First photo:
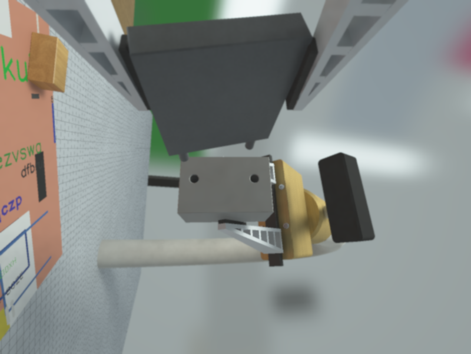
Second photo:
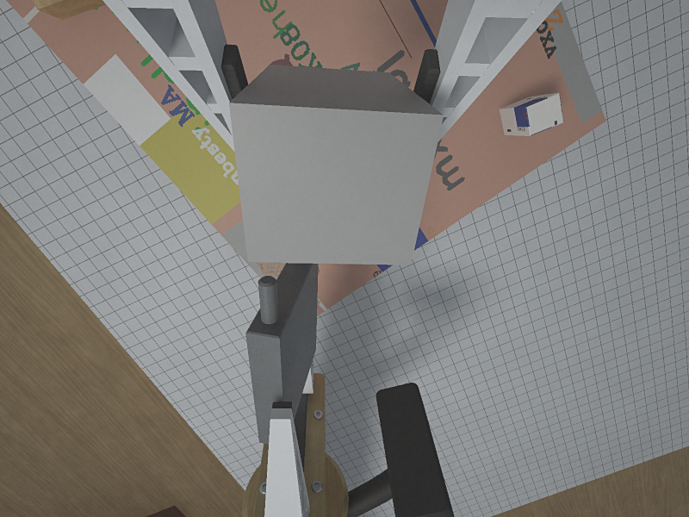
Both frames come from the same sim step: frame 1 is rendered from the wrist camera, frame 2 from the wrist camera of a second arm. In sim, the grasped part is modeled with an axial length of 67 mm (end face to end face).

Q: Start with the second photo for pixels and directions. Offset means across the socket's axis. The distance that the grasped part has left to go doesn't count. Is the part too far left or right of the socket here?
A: left
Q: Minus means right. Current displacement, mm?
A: 9 mm
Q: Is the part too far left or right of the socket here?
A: left
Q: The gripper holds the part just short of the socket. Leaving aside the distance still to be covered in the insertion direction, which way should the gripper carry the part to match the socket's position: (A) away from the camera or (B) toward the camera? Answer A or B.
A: B
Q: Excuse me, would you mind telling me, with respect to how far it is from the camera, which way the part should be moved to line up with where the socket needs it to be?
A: Nearer the camera
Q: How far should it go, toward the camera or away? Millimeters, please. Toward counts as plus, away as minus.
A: +4 mm
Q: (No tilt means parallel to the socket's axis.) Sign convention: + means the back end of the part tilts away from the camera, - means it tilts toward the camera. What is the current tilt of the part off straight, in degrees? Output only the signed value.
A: -3
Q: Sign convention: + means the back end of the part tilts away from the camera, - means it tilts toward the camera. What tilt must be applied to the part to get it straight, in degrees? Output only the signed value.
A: +3
